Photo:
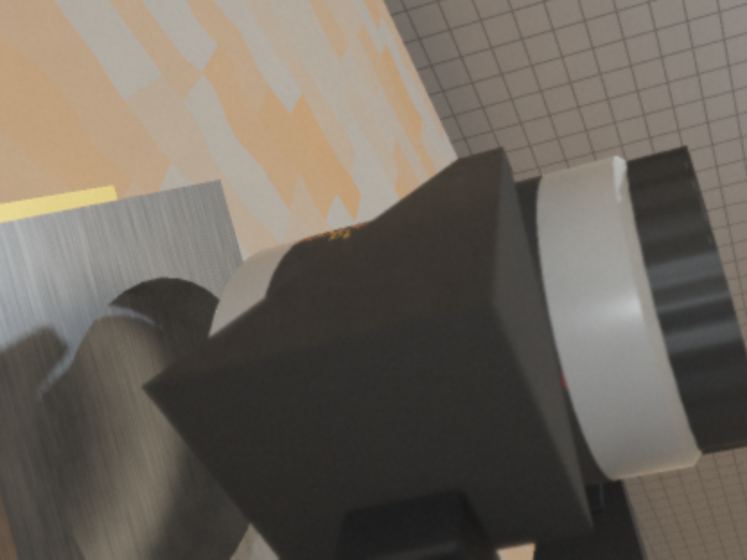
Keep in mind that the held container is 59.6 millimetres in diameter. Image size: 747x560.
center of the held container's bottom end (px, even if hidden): [291, 382]
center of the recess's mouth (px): [182, 425]
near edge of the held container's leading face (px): [205, 400]
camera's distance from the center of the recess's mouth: 17.5 cm
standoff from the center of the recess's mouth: 19.0 mm
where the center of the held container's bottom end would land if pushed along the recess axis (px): [213, 400]
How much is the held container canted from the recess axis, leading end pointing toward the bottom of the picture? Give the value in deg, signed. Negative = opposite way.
-1
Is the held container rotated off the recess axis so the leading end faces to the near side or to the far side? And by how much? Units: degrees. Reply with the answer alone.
2° to the far side
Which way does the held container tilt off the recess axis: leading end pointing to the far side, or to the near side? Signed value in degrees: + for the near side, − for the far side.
-2
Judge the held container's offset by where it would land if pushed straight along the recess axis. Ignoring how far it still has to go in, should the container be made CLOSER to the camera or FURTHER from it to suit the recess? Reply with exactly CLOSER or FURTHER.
CLOSER
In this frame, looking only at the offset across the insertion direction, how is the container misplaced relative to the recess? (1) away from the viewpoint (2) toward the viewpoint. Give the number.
1
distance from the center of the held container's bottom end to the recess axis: 11.3 mm
